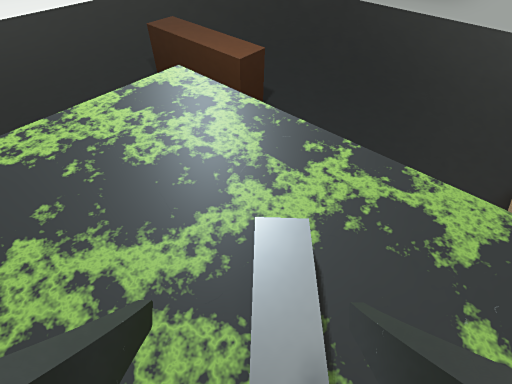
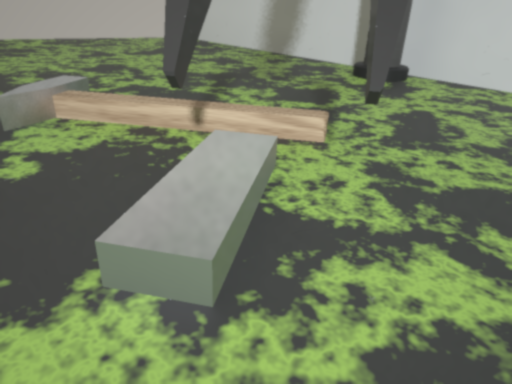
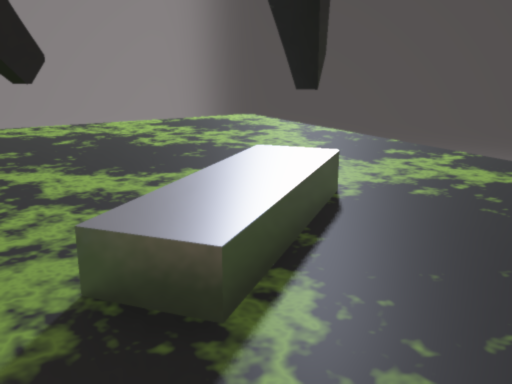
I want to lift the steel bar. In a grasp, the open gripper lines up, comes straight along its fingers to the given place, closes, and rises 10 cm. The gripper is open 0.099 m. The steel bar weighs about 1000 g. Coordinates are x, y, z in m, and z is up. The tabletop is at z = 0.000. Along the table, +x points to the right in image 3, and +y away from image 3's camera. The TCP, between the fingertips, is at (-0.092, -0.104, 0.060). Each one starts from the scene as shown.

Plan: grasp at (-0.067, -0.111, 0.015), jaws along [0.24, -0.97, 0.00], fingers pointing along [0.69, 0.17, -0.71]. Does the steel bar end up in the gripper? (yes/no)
no

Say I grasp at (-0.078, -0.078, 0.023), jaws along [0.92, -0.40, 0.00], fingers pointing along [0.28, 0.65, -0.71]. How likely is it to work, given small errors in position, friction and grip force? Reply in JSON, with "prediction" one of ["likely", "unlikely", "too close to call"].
{"prediction": "too close to call"}

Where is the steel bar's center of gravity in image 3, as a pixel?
(246, 202)

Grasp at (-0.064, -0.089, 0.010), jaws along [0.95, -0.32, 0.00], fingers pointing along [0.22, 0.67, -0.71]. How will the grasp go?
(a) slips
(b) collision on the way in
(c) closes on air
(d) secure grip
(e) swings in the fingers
d

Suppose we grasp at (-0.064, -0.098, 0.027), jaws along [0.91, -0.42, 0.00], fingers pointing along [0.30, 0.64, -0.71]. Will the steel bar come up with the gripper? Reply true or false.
false

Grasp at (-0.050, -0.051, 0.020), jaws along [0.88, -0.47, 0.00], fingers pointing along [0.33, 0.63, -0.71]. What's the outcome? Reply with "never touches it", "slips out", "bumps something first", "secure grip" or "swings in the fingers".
slips out

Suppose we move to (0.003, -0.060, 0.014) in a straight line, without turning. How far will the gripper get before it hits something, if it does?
About 0.089 m

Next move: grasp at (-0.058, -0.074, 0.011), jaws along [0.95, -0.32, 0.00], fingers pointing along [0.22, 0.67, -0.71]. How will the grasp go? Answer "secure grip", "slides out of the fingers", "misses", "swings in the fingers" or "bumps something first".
secure grip

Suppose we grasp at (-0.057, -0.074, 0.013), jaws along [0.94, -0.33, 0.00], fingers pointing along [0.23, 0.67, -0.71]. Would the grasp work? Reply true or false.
true

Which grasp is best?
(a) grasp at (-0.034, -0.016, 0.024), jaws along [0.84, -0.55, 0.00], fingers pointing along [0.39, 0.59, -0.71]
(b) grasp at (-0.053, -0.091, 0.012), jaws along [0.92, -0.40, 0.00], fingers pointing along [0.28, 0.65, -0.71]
(b)
